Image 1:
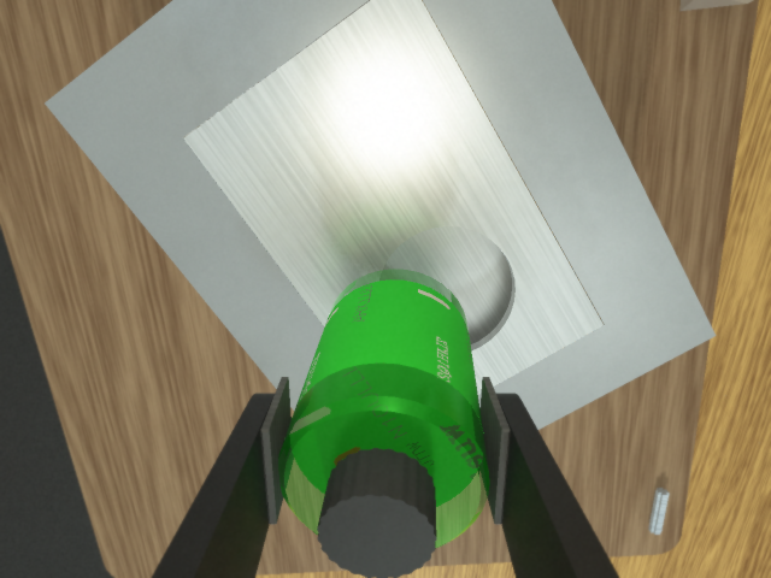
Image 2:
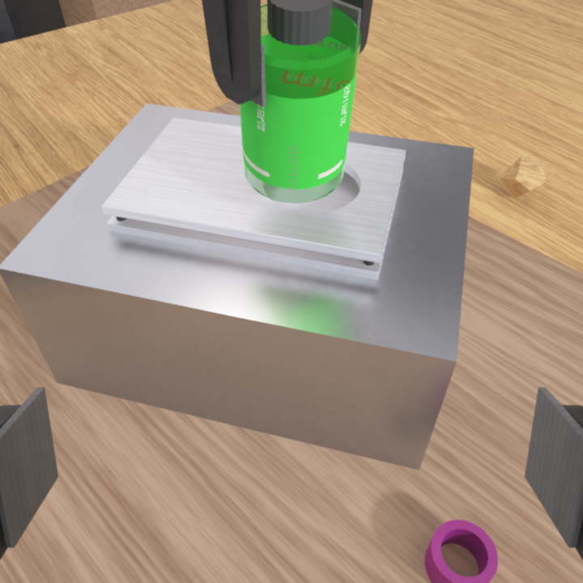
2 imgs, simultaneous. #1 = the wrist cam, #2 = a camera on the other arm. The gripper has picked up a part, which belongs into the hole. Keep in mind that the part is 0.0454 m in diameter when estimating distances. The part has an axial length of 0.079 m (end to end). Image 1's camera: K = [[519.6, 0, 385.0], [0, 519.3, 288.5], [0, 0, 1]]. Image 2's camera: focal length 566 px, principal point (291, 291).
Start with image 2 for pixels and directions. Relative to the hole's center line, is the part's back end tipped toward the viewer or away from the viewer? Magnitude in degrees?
Toward, 8°

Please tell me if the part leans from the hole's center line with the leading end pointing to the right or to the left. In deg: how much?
Left, 2°

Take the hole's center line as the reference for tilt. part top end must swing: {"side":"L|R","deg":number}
{"side":"L","deg":2}
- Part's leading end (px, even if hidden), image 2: (293, 170)
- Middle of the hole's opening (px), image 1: (446, 294)
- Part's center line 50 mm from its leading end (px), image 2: (297, 71)
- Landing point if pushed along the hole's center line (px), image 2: (293, 202)
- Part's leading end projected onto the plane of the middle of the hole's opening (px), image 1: (396, 310)
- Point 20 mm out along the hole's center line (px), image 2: (312, 147)
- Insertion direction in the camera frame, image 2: [0.00, 0.69, 0.72]
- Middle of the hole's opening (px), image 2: (311, 182)
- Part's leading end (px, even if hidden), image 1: (397, 330)
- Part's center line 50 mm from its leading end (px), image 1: (386, 434)
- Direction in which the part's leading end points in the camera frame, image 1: [0.07, -0.43, 0.90]

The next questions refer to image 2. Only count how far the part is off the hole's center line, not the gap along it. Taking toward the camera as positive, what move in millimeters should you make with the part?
-16.8 mm

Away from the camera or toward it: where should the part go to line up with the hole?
Away from it
